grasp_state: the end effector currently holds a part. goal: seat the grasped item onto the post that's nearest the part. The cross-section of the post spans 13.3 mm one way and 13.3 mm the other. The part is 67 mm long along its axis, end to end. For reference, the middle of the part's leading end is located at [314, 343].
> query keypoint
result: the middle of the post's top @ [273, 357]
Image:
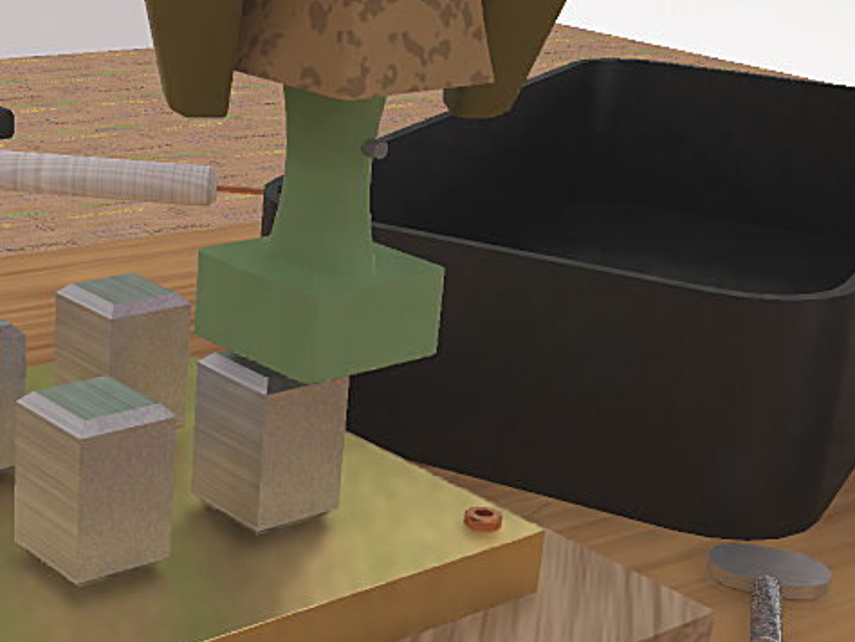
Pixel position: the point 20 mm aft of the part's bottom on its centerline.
[326, 185]
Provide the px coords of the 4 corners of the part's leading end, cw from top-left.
[188, 332], [320, 304], [441, 354], [306, 387]
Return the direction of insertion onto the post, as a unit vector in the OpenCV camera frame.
[-0.03, 0.94, 0.34]
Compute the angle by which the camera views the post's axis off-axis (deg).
70.3
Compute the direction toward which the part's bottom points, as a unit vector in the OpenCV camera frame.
[-0.03, 0.94, 0.34]
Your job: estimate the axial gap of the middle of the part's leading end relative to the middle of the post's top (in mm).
2.3
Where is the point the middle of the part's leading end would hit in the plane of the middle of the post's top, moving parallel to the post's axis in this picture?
[312, 360]
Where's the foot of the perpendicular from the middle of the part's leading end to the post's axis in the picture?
[275, 340]
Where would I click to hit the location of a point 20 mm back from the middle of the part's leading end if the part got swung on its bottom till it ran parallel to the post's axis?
[326, 185]
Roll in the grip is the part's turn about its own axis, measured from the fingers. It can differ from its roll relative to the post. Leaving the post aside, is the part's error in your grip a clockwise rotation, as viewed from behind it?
No
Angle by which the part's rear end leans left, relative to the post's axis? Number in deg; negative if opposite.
0.0
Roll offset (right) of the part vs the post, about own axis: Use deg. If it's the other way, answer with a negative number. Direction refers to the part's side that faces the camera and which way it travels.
0.6
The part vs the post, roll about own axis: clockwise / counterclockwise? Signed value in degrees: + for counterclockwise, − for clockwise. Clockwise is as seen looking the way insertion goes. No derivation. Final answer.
0.6
